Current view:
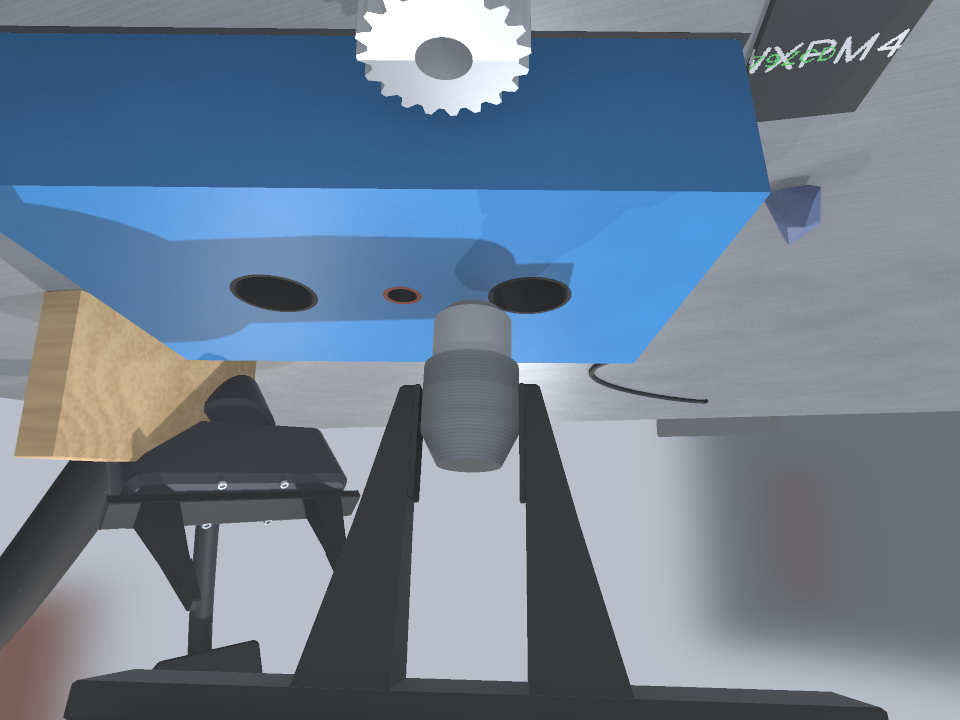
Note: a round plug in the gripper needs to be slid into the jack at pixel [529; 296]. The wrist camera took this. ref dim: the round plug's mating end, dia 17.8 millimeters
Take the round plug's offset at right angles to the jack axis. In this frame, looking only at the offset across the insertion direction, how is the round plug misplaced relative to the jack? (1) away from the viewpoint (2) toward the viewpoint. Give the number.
2

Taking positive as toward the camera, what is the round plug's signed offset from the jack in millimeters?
+2 mm

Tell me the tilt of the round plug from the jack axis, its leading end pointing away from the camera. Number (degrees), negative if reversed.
3
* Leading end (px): x=473, y=312
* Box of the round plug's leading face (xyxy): [446, 299, 499, 324]
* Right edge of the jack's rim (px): x=567, y=296
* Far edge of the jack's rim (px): x=527, y=312
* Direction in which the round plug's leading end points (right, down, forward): [0.02, -0.92, 0.39]
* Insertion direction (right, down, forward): [0.01, -0.94, 0.34]
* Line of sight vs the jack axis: 64 degrees
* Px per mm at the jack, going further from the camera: 1.9
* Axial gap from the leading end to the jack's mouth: 5 mm
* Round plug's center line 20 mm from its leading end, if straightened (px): x=472, y=395
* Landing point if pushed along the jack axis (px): x=473, y=293
